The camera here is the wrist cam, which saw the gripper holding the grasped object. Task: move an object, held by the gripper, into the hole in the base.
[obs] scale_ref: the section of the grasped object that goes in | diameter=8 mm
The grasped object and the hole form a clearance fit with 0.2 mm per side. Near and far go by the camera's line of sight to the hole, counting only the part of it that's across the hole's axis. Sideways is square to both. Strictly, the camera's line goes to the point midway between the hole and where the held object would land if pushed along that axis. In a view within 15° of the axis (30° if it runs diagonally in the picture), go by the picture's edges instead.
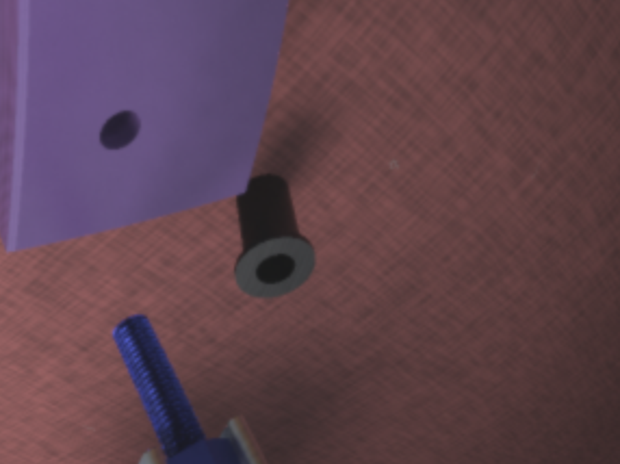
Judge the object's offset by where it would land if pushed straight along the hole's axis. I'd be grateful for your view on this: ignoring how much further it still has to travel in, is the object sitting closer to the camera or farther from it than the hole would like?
farther
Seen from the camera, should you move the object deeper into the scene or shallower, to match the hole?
Shallower
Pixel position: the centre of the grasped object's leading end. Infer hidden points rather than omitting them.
x=129, y=326
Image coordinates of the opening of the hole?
x=120, y=130
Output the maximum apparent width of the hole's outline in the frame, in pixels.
47
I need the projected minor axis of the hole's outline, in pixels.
32
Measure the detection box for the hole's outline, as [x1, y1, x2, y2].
[99, 110, 140, 149]
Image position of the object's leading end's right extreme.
x=146, y=316
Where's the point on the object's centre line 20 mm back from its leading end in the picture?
x=167, y=405
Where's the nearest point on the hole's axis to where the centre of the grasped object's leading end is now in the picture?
x=156, y=181
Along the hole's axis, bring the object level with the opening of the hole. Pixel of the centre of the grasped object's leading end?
x=103, y=274
